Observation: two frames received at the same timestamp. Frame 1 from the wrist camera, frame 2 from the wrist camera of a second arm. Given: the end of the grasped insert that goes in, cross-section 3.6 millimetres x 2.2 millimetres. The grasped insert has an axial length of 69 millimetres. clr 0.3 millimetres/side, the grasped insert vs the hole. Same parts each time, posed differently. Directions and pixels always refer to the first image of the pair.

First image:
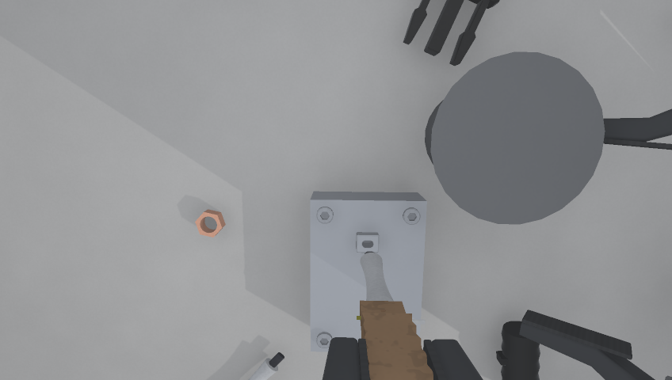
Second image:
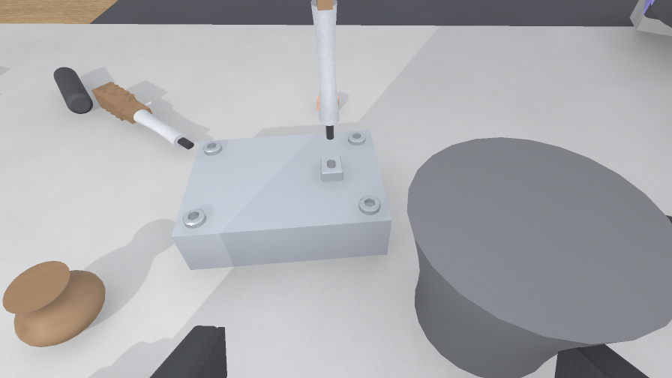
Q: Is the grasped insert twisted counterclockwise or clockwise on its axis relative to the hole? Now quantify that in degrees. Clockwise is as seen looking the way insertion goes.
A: 0 deg
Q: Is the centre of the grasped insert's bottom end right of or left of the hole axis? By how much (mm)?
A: 0.0 mm
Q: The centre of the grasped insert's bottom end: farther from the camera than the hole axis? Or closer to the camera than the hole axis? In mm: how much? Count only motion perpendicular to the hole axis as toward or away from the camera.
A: 0.0 mm
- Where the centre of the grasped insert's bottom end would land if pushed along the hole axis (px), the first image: (367, 244)
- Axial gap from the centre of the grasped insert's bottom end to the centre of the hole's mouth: 10.6 mm

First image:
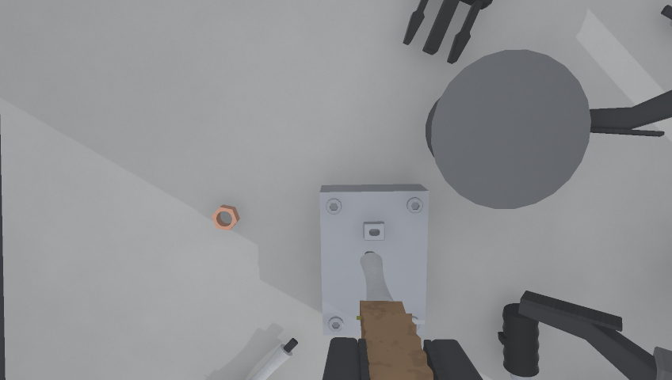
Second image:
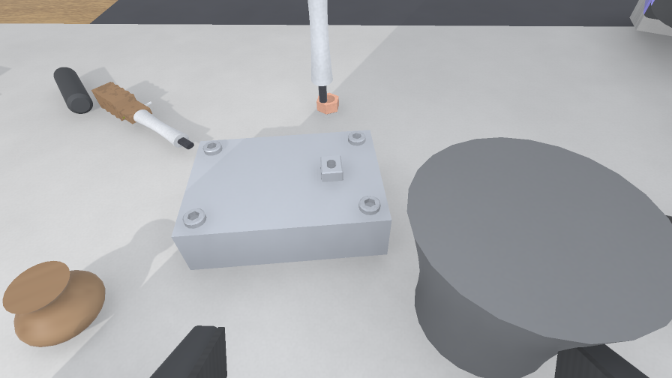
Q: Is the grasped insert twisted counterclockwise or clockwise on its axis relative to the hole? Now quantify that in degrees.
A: Clockwise, 1 deg
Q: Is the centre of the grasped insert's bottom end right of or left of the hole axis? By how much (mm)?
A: Left, 3.5 mm
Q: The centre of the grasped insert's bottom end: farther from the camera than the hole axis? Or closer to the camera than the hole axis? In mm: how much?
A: Farther, 0.5 mm
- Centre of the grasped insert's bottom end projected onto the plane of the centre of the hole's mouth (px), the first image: (366, 235)
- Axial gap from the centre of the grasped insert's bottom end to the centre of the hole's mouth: 20.8 mm

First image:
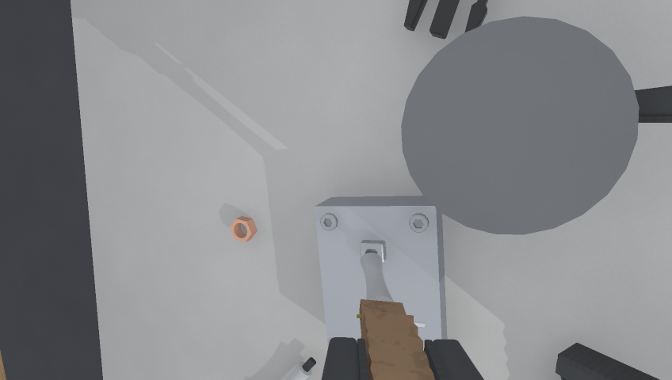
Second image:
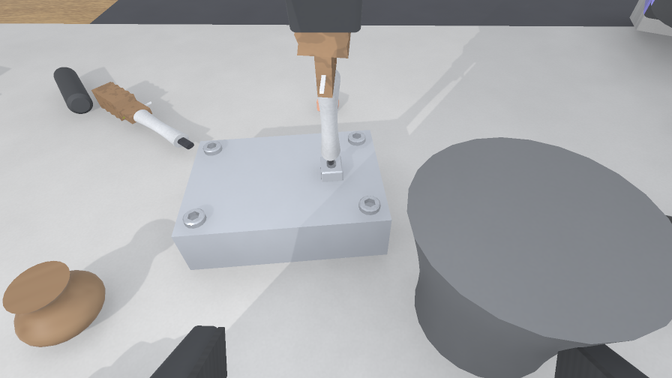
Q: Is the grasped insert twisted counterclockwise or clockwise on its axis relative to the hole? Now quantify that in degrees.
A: Clockwise, 10 deg
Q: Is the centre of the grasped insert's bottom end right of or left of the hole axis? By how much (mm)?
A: Left, 0.1 mm
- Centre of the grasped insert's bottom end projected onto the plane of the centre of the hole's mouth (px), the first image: (370, 253)
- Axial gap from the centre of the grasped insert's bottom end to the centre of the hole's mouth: 1.2 mm
